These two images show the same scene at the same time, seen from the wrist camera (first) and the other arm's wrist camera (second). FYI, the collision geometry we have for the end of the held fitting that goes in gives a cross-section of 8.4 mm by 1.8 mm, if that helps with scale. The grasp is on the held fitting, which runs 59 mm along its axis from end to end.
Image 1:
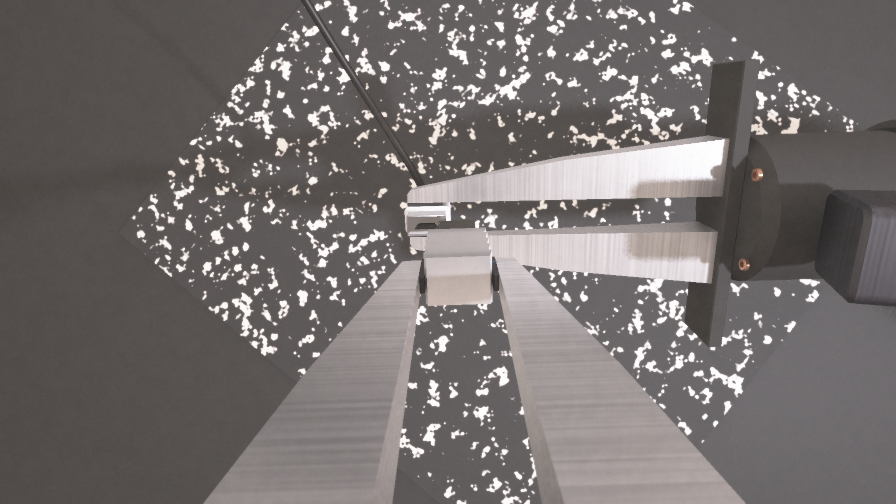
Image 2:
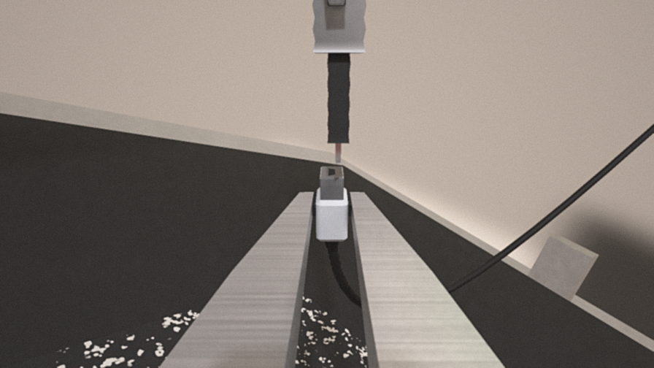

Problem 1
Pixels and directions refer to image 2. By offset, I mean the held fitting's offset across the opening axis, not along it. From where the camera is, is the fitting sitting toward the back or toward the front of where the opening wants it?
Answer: front

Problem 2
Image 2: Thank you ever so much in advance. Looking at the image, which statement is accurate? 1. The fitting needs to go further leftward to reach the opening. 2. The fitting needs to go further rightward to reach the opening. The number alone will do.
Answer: 1

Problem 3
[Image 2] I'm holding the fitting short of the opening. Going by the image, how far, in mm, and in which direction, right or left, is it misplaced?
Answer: 2.1 mm, right
